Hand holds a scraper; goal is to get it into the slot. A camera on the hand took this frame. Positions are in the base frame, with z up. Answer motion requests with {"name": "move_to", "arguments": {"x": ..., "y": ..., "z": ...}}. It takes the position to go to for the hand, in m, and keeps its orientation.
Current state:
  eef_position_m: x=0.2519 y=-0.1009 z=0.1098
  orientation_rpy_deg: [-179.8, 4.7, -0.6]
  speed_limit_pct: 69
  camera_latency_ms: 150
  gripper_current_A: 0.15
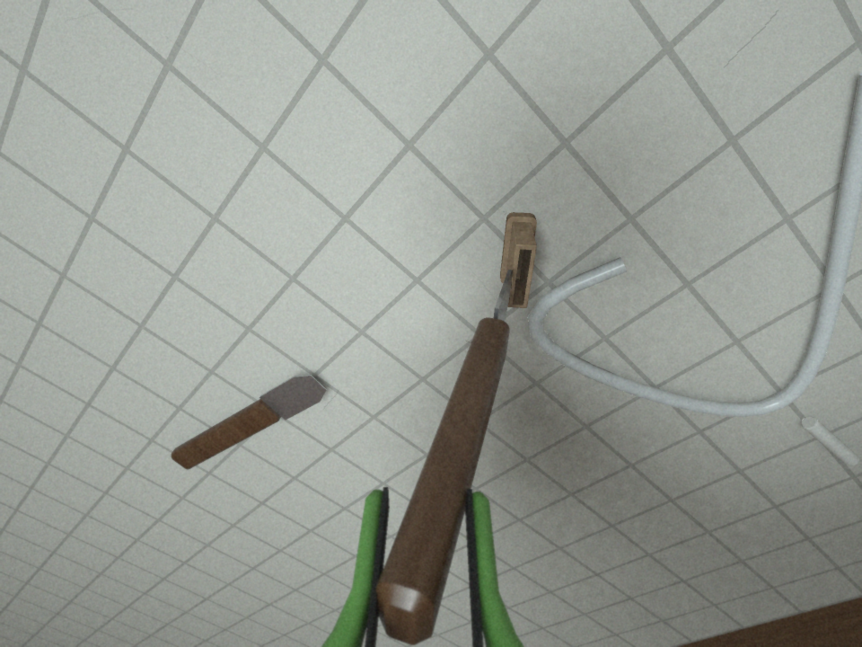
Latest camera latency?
150 ms

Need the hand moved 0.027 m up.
{"name": "move_to", "arguments": {"x": 0.2519, "y": -0.1009, "z": 0.1368}}

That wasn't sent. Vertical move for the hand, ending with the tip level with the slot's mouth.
{"name": "move_to", "arguments": {"x": 0.2519, "y": -0.1009, "z": 0.1095}}
